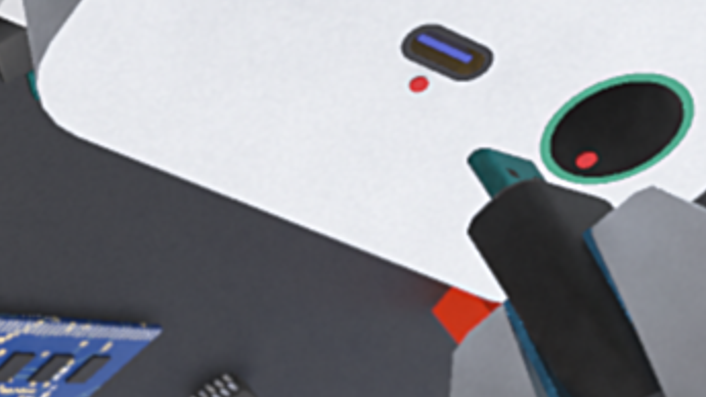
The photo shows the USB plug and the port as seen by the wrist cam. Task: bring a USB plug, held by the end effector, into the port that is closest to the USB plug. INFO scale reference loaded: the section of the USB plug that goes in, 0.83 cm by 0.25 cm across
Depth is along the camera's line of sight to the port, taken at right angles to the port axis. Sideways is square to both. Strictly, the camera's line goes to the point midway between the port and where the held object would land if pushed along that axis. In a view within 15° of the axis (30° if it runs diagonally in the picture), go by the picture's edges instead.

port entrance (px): x=447, y=53
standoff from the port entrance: 15.9 mm
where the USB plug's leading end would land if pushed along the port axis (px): x=444, y=59
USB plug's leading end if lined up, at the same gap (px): x=502, y=154
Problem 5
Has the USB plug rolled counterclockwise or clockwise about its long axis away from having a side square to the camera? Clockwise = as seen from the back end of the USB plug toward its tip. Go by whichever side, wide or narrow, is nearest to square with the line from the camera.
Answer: counterclockwise
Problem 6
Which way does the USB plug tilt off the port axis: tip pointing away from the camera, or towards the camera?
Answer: towards
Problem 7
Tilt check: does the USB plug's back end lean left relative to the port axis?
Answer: no
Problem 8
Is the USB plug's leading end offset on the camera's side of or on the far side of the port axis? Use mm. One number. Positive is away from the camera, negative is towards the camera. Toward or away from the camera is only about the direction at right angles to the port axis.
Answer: 0.6
